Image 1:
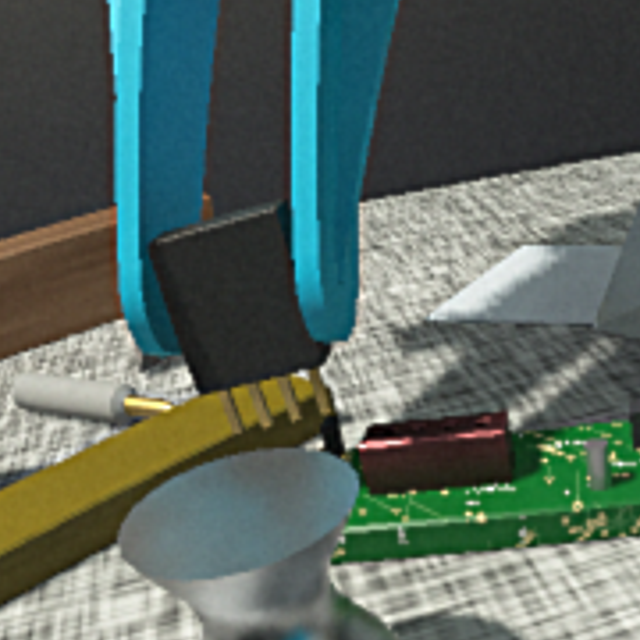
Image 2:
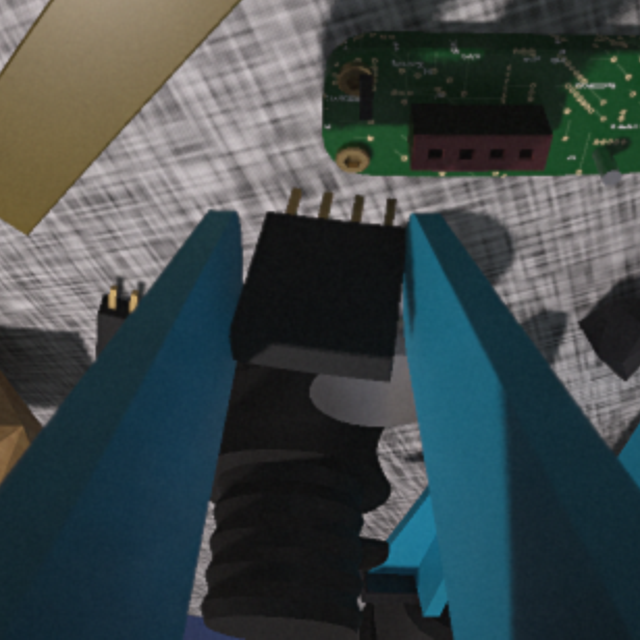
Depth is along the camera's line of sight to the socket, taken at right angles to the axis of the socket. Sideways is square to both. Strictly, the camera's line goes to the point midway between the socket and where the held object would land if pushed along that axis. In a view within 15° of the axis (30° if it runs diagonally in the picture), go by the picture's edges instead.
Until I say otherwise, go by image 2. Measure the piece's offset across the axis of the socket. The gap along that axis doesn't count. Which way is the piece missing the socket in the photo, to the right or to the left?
It's missing it to the left.

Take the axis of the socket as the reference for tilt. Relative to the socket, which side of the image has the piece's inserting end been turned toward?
Right

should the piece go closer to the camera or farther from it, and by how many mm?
closer to the camera, 1.1 mm

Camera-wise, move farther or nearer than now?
Nearer
